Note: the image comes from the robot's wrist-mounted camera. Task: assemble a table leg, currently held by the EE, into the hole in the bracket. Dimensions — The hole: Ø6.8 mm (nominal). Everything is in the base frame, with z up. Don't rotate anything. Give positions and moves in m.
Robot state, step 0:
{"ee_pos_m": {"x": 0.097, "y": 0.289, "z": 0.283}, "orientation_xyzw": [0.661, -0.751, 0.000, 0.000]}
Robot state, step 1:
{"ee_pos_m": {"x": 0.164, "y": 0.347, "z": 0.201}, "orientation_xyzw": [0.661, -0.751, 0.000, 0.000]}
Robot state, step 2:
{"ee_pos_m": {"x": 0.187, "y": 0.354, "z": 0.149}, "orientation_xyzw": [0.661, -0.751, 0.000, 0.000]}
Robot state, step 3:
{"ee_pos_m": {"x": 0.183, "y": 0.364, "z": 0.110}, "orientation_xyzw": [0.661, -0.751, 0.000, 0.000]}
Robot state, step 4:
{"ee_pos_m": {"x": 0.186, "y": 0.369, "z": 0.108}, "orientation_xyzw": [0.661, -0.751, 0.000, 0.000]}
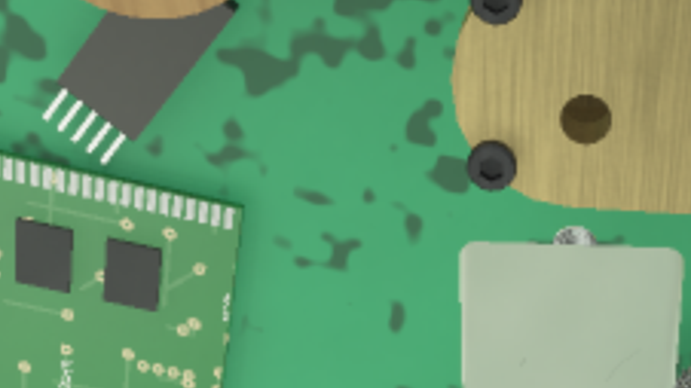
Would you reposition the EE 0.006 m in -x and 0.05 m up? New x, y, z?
{"x": 0.180, "y": 0.369, "z": 0.158}

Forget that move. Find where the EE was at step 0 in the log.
{"x": 0.097, "y": 0.289, "z": 0.283}
